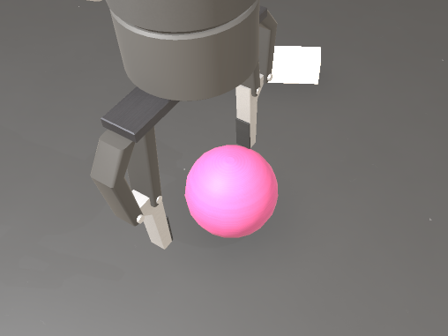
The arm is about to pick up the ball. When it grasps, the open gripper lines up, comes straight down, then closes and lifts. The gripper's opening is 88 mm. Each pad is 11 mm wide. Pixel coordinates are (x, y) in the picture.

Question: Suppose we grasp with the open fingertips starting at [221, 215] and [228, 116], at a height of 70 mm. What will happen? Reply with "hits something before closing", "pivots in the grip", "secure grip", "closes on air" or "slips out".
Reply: closes on air
